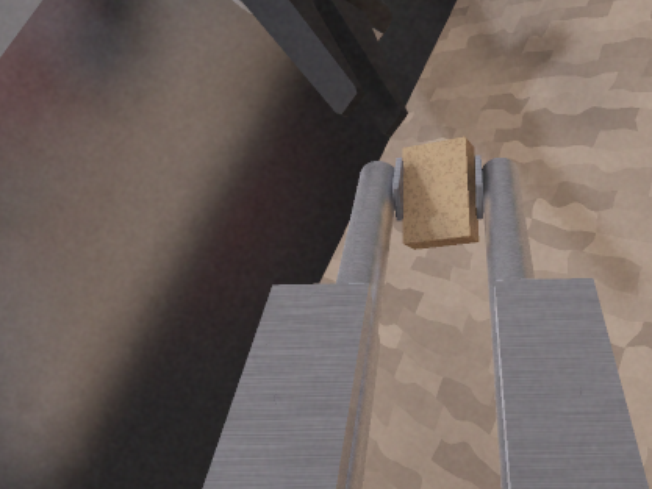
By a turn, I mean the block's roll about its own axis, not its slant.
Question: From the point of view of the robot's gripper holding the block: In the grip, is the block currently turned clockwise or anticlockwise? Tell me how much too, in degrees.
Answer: 18° anticlockwise
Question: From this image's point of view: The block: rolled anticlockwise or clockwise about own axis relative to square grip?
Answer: anticlockwise
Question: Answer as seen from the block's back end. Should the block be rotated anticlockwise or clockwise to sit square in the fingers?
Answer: clockwise
